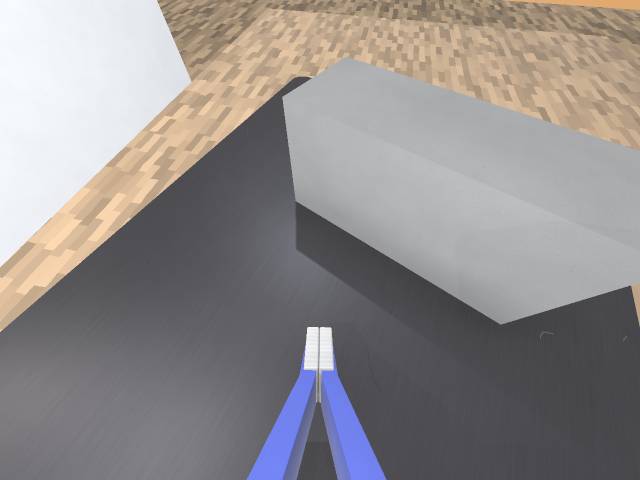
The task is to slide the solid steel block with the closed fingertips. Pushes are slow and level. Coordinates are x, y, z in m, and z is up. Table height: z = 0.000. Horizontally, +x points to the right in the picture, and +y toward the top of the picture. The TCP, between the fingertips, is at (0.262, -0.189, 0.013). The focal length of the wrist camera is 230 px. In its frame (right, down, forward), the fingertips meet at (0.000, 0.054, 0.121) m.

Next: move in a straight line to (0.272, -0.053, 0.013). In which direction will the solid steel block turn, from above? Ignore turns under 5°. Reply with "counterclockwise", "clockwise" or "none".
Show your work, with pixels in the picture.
The push goes from (319, 342) to (331, 165).
In the picture, it goes mostly up.
The center of mass is at (422, 188). Projected to the push's height, it's at (407, 215).
The push's line passes left of the center of mass.
Pushing up, left of the center of mass, turns it clockwise.
Answer: clockwise
